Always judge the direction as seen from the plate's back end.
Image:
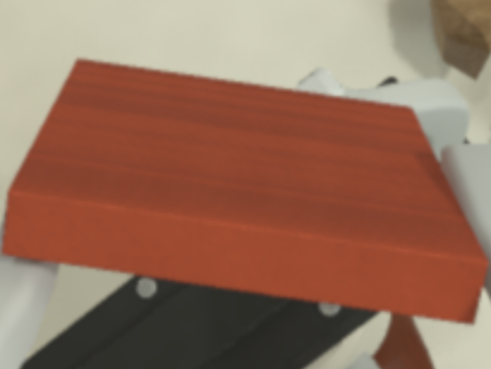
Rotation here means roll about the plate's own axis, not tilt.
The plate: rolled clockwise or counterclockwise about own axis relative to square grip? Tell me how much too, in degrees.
clockwise, 12°
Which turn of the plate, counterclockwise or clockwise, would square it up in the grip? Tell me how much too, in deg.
counterclockwise, 12°
